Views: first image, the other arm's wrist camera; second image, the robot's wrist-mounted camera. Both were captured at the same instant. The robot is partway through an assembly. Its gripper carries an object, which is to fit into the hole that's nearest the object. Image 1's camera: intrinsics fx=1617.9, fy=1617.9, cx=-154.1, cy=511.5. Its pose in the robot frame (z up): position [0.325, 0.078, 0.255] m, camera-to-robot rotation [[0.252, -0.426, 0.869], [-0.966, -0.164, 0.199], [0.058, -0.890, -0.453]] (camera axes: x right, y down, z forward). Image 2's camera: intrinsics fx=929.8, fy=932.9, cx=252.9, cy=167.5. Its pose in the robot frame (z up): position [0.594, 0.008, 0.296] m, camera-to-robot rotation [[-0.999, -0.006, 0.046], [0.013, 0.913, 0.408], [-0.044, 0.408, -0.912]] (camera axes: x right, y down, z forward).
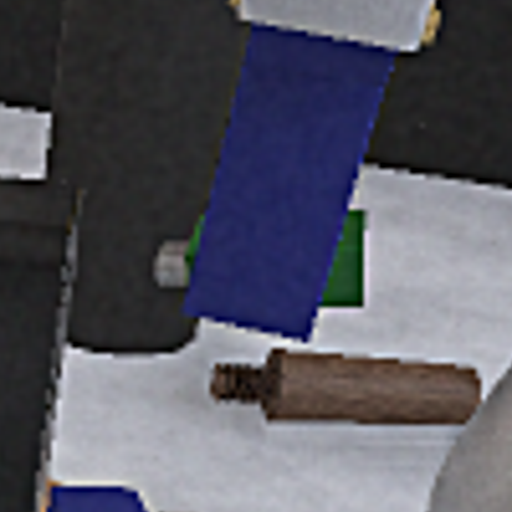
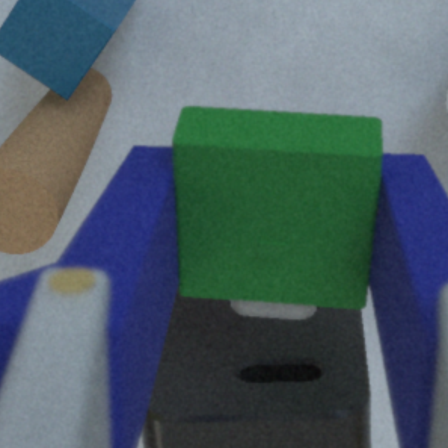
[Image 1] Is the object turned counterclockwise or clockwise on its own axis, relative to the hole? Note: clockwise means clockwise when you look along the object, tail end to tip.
clockwise
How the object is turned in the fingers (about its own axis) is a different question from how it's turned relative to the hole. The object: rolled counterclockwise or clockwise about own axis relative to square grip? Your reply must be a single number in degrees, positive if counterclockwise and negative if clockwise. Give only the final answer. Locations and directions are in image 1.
-3
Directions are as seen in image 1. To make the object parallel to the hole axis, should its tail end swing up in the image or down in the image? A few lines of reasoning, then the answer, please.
Tip at (161, 263)
30 mm back along its center line: (344, 256)
If it were straight, that would be at (340, 284)
The difference has a component of 27.3 px up in the image
At about 6.09 px/mm, that's 27.3 / 6.09 = 4.5 mm
Its tail end leans asin(4.5 / 30) = 9° that way, so its tip points down in the image
=> down
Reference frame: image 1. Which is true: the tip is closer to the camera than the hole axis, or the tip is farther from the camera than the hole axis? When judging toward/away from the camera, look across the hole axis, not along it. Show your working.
Image 1: tip at (161, 263), hole at (67, 279)
Image 2: tip at (273, 307), hole at (280, 370)
Let g be the gap along the axis, d the offset away from image 1's camera, and s the offset downward in image 1
s ≈ -4.7 mm
In image 1 it looks 15.5 mm out along the axis: 1.0 g + 0.04 d = 15.5
In image 2 it looks -0.5 mm across the axis (right is positive): -0.93 d + 0.36 s = -0.5
Solving: g = 15.6 mm, d = -1.3 mm
=> closer
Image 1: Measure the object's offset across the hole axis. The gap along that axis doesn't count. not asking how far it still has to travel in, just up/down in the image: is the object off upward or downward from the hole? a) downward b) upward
b
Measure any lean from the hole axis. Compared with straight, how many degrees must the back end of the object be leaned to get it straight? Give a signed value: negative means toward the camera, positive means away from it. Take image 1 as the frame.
+8°
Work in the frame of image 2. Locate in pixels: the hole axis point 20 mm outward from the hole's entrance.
(273, 267)
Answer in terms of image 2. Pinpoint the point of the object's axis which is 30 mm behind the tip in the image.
(278, 148)
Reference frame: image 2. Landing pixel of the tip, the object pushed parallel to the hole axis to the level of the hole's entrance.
(278, 387)
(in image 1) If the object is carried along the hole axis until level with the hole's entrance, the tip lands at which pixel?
(70, 252)
